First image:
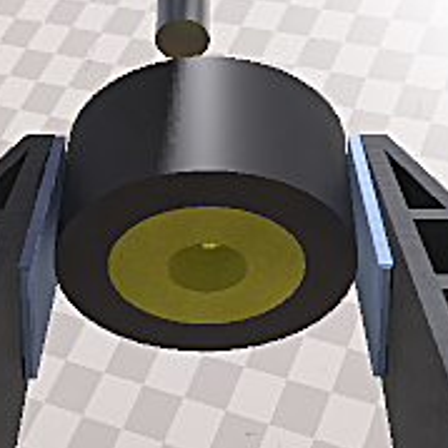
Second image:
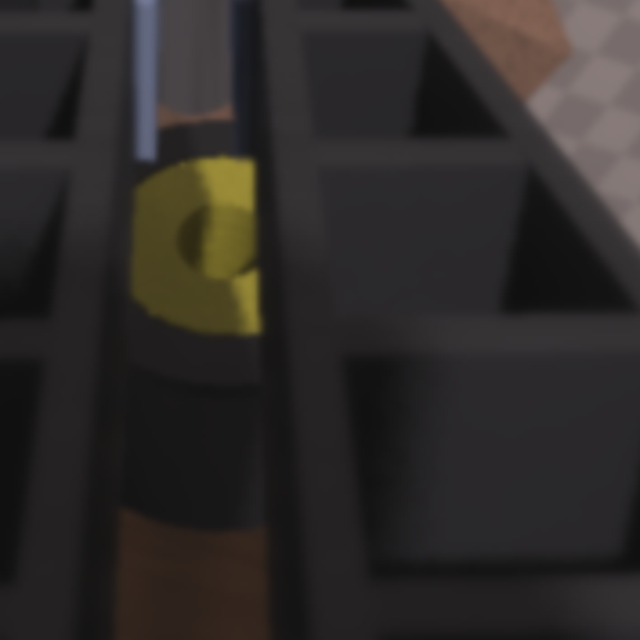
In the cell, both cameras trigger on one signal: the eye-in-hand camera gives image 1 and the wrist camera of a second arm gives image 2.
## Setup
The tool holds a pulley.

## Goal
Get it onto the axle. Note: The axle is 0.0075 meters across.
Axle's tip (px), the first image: (182, 40)
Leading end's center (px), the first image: (207, 148)
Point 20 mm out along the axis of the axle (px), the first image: (178, 146)
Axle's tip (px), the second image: (195, 88)
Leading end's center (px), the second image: (223, 240)
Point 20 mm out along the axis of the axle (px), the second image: (194, 265)
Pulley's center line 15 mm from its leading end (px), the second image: (217, 355)
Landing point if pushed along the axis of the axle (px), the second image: (225, 71)
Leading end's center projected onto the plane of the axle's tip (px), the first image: (208, 46)
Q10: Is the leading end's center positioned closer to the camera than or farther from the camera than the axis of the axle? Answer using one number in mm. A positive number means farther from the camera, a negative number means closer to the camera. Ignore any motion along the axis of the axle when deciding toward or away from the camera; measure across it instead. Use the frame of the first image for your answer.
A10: 1.1
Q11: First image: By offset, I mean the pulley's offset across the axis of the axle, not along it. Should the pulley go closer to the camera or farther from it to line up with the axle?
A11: Closer
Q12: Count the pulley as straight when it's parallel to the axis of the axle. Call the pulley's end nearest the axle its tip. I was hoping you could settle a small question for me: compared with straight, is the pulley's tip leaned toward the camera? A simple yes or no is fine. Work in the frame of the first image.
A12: Yes
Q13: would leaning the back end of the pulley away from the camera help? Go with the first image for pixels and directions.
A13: no
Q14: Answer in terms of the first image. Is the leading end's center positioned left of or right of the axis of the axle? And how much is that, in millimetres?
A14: Right, 3.5 mm
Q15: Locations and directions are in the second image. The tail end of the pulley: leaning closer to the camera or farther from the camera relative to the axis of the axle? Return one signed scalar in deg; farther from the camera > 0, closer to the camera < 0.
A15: 4
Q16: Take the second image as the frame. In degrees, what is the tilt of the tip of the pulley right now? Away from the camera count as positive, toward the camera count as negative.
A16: -4°
